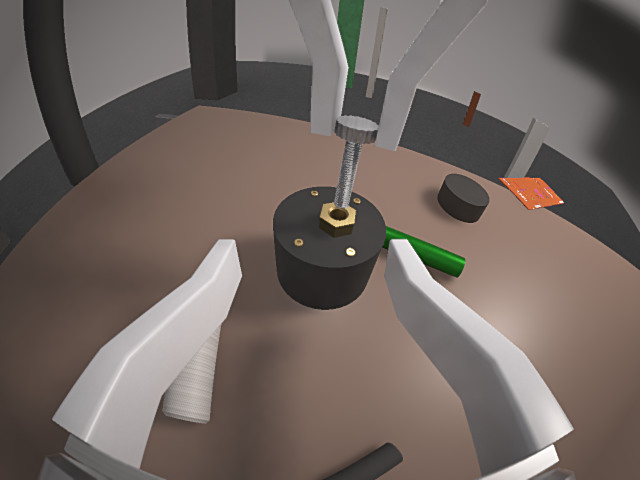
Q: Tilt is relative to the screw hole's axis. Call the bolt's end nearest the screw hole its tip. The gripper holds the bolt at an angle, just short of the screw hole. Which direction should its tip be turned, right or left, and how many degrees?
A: Right, 1.6 degrees

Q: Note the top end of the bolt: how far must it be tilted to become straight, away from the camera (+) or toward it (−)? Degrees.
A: -3.6°

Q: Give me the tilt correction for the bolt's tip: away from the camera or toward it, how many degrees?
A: Away from the camera, 3.6°
